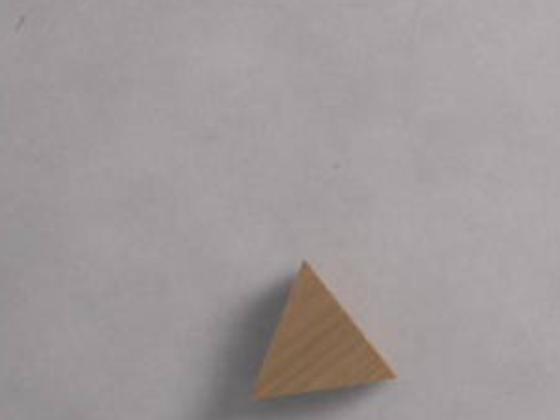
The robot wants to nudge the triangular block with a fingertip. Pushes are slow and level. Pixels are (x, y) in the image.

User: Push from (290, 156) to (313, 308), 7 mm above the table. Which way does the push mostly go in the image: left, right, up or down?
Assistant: down

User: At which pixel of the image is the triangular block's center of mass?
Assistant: (318, 346)

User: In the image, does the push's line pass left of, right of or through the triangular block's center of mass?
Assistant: Through it

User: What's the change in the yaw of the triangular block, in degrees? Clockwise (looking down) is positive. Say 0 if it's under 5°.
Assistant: 0
